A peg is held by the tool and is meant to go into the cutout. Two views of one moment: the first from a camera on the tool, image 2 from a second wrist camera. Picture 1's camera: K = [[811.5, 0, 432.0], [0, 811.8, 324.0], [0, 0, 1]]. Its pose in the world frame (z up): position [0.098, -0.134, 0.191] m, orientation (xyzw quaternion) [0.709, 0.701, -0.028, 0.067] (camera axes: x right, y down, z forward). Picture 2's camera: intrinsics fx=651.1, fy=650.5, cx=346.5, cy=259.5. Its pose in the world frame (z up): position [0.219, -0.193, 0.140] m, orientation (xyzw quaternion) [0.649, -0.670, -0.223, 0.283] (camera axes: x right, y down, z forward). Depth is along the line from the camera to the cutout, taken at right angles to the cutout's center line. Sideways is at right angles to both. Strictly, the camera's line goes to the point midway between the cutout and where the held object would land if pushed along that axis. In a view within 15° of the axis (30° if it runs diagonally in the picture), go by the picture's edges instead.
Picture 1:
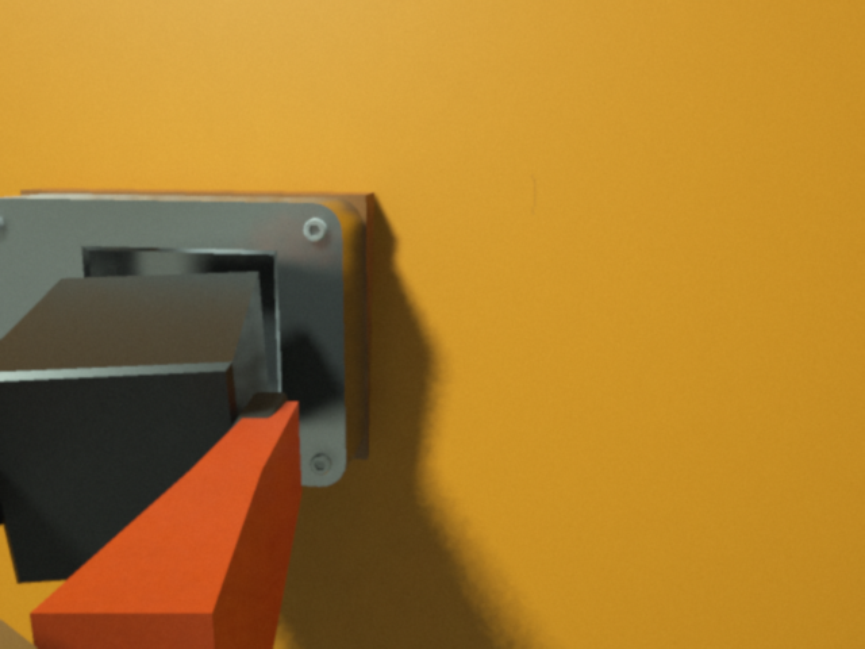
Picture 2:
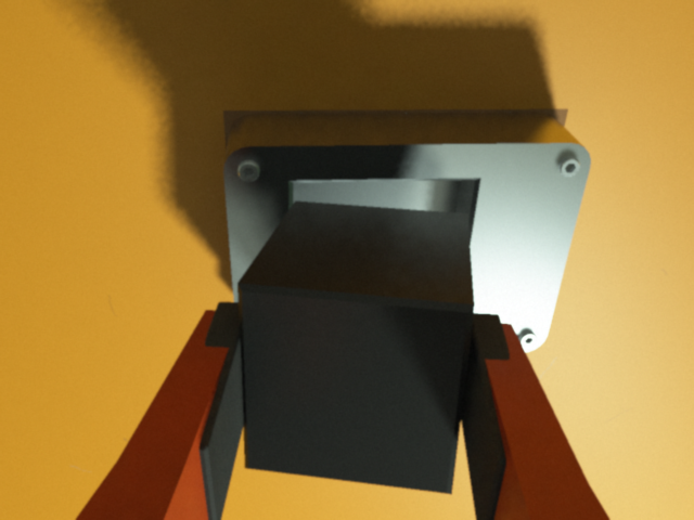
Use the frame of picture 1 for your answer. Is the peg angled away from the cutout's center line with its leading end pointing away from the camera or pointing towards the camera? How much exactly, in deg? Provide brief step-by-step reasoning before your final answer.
Leading end at [173, 360]
30 mm back along its center line: [140, 431]
If it were straight, that would be at [95, 403]
The difference has a component of 20.0 px towards the camera
At about 5.19 px/mm, that's 20.0 / 5.19 = 3.9 mm
Its back end leans asin(3.9 / 30) = 7° that way, so its leading end points away from the camera
Answer: away, 7°
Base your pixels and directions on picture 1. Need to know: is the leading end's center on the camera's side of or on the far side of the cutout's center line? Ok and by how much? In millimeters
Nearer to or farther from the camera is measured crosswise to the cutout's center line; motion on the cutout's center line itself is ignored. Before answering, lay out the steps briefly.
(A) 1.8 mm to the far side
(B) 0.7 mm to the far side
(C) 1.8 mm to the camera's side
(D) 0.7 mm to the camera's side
Picture 1: leading end at [173, 360], cutout at [183, 348]
Picture 2: leading end at [376, 283], cutout at [380, 260]
Let g be the gap along the axis, d the offset away from picture 1's camera, and s the offset downward in picture 1
s ≈ 1.2 mm
In picture 1 it looks 2.9 mm out along the axis: 0.47 g + 0.88 d - 0.01 s = 2.9
In picture 2 it looks 4.9 mm out along the axis: 0.57 g - 0.2 d - 0.8 s = 4.9
Solving: g = 9.6 mm, d = -1.8 mm
Answer: C
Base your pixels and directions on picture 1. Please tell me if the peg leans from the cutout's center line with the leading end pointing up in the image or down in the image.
up
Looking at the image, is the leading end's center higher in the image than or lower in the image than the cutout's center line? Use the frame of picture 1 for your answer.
lower
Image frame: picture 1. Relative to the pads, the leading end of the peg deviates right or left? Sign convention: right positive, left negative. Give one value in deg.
-6
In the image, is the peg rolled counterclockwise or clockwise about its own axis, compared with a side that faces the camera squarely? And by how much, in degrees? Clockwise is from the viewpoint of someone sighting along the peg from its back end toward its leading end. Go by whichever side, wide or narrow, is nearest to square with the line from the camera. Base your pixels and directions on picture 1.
counterclockwise, 28°
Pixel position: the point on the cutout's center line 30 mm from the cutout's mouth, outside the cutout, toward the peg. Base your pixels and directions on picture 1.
[111, 386]
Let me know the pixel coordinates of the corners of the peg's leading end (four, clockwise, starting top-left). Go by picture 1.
[69, 281], [254, 275], [267, 431], [97, 440]
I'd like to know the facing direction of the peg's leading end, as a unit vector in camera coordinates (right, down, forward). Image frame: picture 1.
[-0.11, -0.37, 0.92]
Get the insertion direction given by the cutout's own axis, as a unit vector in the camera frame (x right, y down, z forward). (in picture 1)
[0.14, -0.20, 0.97]
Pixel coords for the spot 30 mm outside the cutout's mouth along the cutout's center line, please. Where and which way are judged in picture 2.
[400, 340]
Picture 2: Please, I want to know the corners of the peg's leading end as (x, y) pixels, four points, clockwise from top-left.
[300, 203], [462, 216], [447, 357], [300, 342]
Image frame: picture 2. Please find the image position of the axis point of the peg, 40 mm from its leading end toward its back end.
[353, 379]
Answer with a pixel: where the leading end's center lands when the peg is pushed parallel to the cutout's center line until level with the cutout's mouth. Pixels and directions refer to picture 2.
[371, 260]
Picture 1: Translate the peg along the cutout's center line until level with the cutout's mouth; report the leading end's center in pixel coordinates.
[193, 349]
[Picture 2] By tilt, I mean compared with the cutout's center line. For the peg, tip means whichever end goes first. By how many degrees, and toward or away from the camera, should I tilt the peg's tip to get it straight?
13 degrees, toward the camera.
